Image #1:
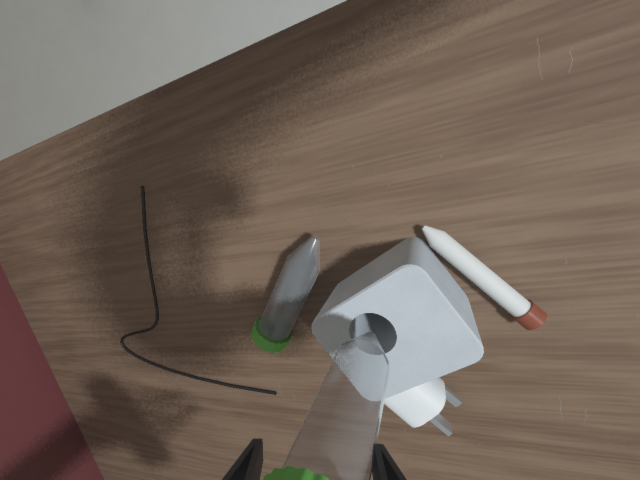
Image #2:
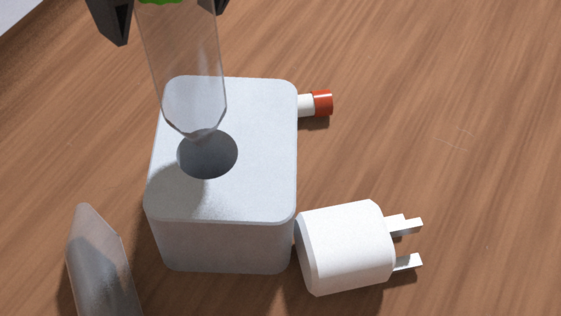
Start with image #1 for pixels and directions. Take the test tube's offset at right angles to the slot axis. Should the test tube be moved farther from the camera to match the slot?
Yes

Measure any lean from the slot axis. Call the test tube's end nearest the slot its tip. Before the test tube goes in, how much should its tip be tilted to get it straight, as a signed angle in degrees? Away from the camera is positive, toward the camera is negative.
-2°
